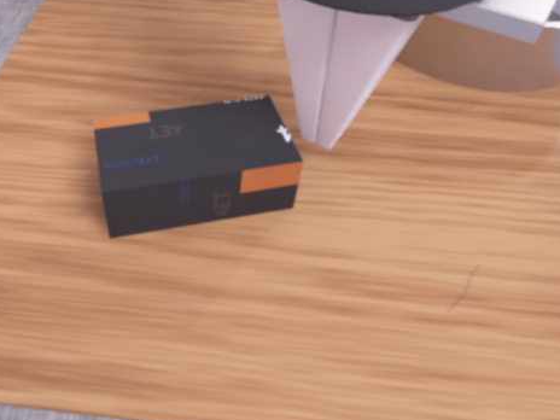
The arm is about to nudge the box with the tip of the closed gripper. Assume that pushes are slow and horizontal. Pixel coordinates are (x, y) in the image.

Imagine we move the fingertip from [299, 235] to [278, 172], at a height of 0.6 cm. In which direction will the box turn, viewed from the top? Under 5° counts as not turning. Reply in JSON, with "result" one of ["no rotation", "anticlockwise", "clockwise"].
{"result": "anticlockwise"}
